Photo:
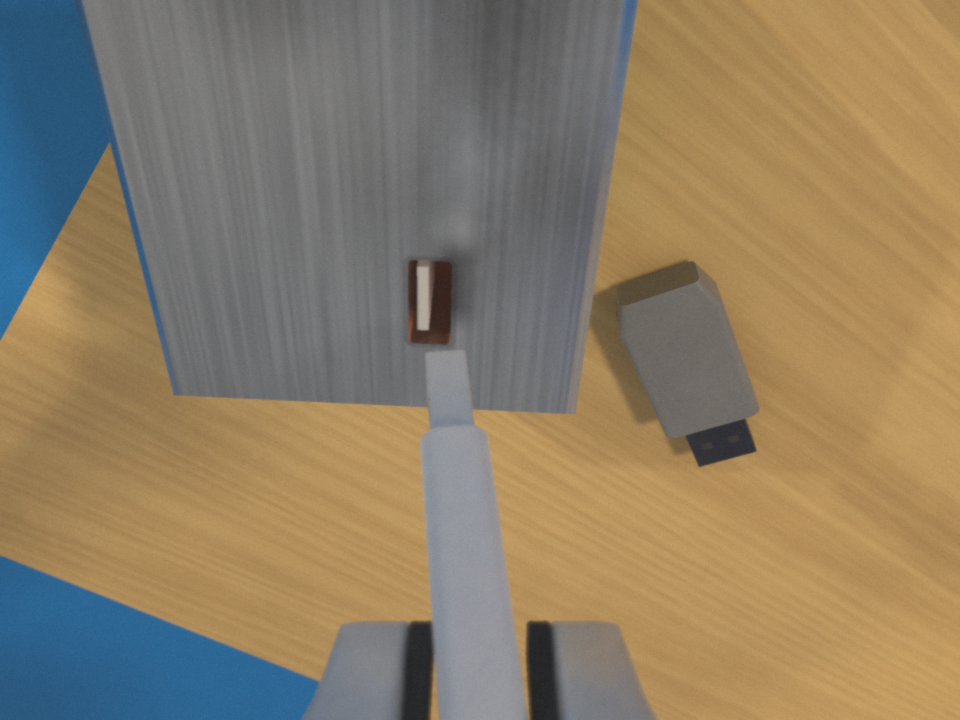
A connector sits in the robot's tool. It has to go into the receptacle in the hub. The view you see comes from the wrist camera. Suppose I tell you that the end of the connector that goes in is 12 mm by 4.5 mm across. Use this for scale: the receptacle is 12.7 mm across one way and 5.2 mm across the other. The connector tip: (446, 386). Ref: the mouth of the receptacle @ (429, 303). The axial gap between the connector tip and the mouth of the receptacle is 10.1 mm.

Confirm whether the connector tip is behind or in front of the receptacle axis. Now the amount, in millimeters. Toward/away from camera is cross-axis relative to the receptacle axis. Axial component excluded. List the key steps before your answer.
Tip at (446, 386), receptacle at (429, 303)
Gap along the axis ≈ 10.1 mm
Pushed straight in, it lands at (450, 332)
Its miss has a component of 26.1 px away from the viewer
Scale that way ≈ 6.36 px/mm
Offset = 26.1 / 6.36 = 4.1 mm
Answer: behind, 4.1 mm
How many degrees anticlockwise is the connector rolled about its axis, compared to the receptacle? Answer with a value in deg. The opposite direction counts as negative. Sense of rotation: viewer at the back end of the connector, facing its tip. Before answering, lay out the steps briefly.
Across its tip, its midline runs from (426, 388) to (465, 385)
Matched to the receptacle, that would run from (426, 387) to (465, 386)
So it's rolled about 2° anticlockwise
Answer: 2
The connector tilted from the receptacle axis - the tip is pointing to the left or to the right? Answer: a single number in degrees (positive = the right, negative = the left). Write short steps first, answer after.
Tip at (446, 386)
30 mm back along its center line: (470, 618)
If it were straight, that would be at (427, 610)
The difference has a component of 43.9 px to the right
At about 10.89 px/mm, that's 43.9 / 10.89 = 4.0 mm
Its back end leans asin(4.0 / 30) = 8° that way, so its tip points to the left
Answer: -8
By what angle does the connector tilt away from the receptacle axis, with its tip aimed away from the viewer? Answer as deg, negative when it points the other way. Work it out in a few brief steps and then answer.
If it were straight, the connector would be seen about 43° from end-on
It's seen about 46° from end-on
Its back end leans 46 - 43 = 3° away from the viewer, so its tip points toward the viewer
Answer: -3
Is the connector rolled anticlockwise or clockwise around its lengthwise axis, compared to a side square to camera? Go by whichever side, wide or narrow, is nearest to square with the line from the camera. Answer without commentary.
clockwise
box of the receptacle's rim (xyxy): [407, 259, 452, 344]
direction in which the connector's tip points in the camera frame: [-0.10, -0.69, 0.71]
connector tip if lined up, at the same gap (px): (423, 357)
